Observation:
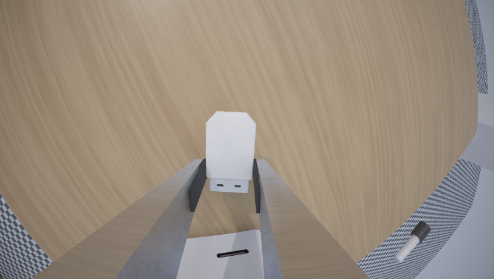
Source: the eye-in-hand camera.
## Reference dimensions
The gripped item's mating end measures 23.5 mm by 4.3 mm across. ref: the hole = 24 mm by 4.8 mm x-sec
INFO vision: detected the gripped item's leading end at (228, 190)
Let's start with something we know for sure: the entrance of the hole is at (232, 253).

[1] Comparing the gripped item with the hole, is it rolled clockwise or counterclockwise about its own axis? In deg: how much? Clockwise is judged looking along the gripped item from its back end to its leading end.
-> Clockwise, 15°
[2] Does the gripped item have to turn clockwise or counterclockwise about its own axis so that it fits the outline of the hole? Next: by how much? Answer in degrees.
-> Counterclockwise, 15°
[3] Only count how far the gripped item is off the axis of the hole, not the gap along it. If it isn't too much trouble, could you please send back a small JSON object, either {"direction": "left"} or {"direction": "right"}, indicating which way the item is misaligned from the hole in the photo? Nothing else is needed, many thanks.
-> {"direction": "left"}
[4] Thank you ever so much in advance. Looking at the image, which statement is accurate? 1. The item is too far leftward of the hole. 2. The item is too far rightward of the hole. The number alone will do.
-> 1
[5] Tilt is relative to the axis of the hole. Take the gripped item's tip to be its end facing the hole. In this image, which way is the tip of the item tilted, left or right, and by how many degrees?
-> Left, 3 degrees
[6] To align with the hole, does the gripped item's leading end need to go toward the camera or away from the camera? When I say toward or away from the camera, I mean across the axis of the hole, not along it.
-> Away
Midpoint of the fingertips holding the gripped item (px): (229, 167)
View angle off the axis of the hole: 45°
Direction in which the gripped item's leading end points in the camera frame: [-0.05, 0.96, 0.26]
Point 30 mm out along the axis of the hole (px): (231, 222)
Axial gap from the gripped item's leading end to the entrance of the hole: 55.7 mm
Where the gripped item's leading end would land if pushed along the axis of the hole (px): (231, 255)
